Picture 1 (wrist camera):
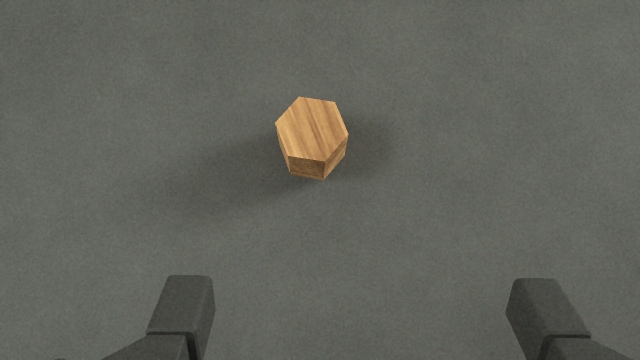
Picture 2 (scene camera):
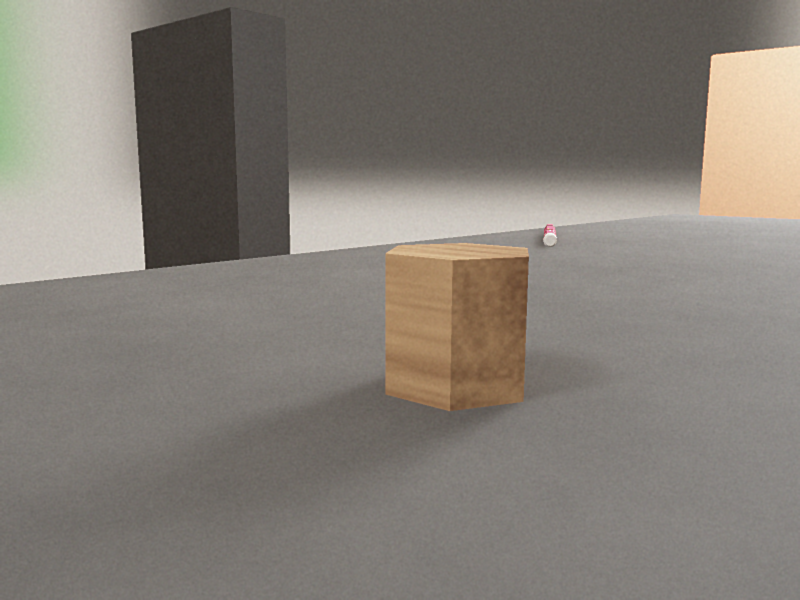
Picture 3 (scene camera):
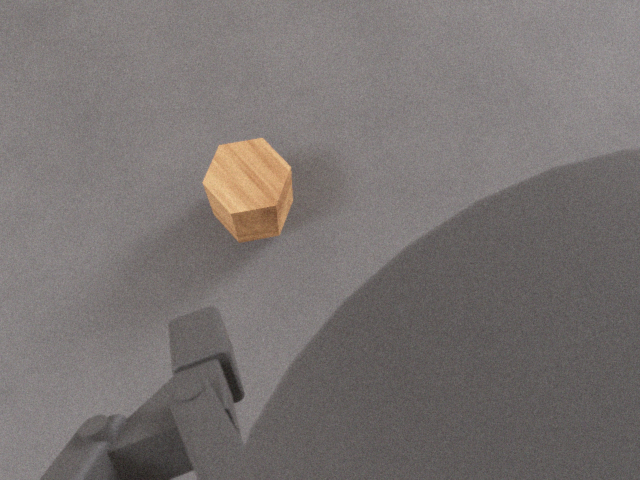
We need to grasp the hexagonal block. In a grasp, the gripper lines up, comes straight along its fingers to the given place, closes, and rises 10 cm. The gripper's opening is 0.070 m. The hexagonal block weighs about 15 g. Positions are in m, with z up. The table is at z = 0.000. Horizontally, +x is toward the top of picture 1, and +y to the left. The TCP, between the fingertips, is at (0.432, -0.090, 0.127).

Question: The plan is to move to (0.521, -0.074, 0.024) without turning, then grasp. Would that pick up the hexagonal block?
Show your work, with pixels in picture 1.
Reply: Open fingertips: (234, 117) and (377, 119)
Their height above the table: 0.024 m
Way in: clear.
The fingers overlap it by 0.015 m from their tips.
Width at the pads: 0.034 m
Once gripped, the pads press on it head-on.
Weight: about 15 g
Center of mass: (311, 140)
The pads can hold that.
Answer: Yes

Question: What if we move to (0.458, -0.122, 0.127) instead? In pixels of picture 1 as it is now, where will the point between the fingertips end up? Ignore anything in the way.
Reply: (486, 191)

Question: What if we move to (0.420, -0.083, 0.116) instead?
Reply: (330, 345)

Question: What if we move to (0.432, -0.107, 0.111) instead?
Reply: (422, 297)
